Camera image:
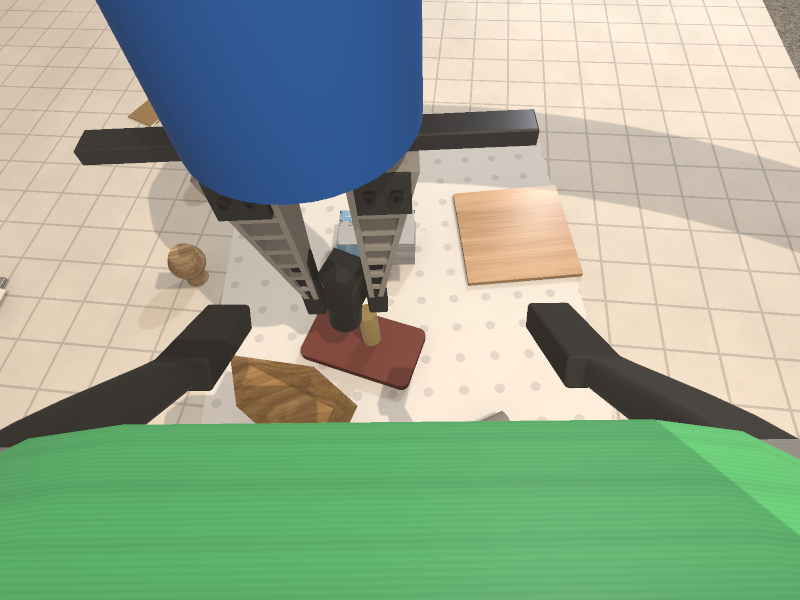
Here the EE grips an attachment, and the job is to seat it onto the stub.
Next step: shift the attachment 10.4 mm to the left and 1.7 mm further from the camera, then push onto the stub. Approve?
Not yet. That move goes the wrong way. Tilt the attachment's upper end 7° to the left, pivoting on its bottom. Move the attachment 10.4 mm to the right and 1.7 mm further from the camera. Then slide it straight on.
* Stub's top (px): [366, 312]
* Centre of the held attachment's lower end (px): [345, 318]
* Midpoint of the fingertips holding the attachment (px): [348, 306]
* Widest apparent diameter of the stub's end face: 19 px
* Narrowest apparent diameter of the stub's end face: 17 px
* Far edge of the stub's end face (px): [364, 304]
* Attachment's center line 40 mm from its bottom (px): [343, 268]
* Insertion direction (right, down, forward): [0.05, 0.52, 0.85]
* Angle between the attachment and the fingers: 7°
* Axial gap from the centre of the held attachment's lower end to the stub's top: 2.4 mm
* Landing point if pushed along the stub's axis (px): [346, 320]
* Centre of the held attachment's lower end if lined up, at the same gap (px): [366, 309]
